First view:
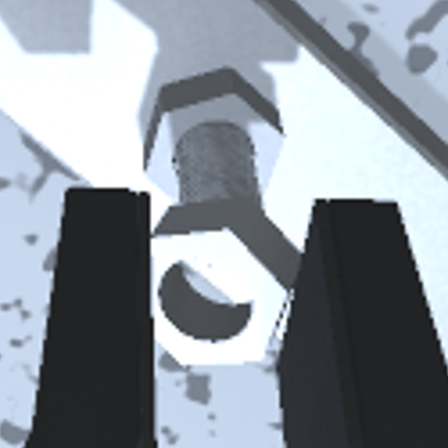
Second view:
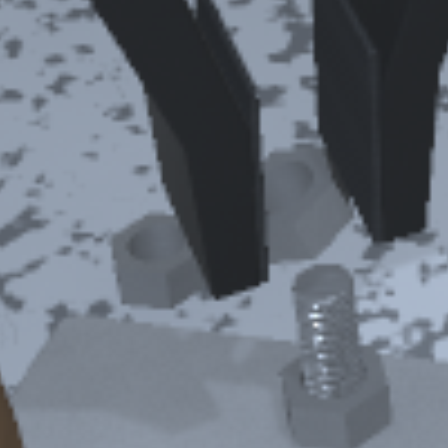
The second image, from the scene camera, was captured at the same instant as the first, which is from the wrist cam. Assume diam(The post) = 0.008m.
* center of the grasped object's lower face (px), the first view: [225, 263]
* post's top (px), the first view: [225, 233]
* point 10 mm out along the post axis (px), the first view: [234, 290]
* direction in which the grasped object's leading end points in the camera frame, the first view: [0.41, -0.52, 0.75]
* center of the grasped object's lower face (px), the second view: [304, 223]
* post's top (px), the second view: [322, 281]
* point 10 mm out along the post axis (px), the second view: [314, 218]
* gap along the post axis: 8.3 mm
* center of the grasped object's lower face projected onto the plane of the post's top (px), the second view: [311, 275]
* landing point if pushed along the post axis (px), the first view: [218, 216]
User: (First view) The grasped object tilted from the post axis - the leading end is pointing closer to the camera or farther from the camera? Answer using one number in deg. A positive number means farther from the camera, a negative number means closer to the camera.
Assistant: 6
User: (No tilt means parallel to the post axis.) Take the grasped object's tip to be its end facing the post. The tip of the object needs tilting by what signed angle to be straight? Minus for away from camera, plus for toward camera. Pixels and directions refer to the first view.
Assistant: +6°
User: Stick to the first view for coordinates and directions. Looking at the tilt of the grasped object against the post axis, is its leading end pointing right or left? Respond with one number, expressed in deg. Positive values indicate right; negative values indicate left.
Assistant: 19
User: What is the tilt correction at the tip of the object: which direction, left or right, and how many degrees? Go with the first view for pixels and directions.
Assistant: Left, 19°
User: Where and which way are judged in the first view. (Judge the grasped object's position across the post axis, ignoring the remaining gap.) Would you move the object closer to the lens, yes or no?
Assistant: No
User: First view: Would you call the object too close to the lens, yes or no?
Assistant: Yes
